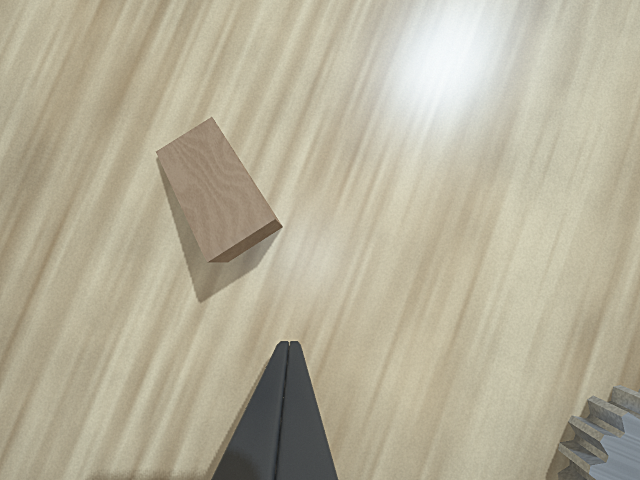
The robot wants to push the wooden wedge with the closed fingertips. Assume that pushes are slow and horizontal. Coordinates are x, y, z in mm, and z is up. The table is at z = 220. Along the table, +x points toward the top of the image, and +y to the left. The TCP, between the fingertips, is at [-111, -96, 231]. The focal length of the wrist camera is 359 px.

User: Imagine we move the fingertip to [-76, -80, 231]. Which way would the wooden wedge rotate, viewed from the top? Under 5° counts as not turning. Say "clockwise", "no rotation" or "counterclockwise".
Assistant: no rotation

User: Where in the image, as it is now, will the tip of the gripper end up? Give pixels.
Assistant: [240, 234]
